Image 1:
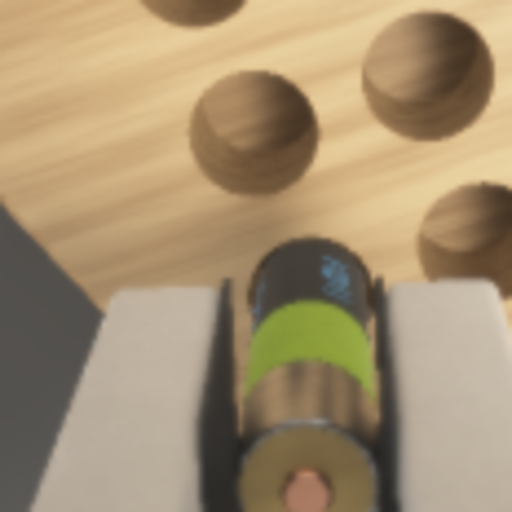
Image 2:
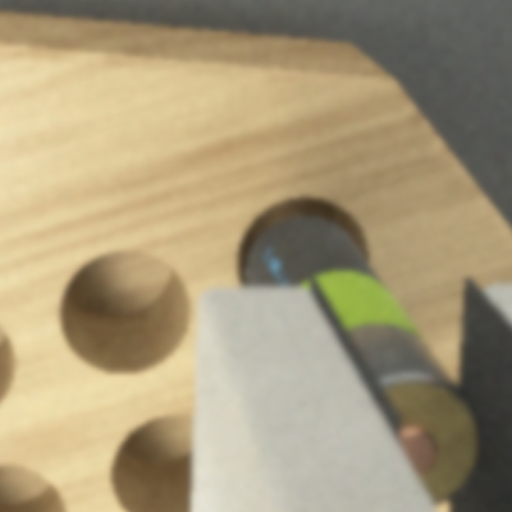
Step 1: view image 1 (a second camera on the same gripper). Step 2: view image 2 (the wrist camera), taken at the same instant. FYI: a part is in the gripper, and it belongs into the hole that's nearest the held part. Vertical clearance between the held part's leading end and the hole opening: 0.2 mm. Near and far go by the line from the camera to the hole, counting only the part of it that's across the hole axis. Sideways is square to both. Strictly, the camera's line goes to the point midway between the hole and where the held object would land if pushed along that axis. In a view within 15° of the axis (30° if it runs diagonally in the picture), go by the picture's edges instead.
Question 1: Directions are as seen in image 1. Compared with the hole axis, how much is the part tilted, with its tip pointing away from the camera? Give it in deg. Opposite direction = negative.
0

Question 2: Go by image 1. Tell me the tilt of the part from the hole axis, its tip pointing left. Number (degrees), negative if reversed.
0

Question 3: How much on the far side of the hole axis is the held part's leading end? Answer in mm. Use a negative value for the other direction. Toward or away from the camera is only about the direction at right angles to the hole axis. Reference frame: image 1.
-0.8

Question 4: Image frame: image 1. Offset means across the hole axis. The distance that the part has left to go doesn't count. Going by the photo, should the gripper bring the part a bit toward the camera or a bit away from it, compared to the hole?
A bit away from the camera, 0.8 mm.
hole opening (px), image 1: [311, 297]
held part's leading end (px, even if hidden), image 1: [311, 290]
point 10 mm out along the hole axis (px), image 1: [310, 333]
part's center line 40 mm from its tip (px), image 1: [307, 465]
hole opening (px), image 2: [302, 260]
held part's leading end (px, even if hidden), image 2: [302, 269]
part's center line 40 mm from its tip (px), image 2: [395, 426]
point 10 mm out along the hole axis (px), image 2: [321, 292]
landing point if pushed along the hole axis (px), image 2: [301, 269]
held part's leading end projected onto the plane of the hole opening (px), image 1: [311, 289]
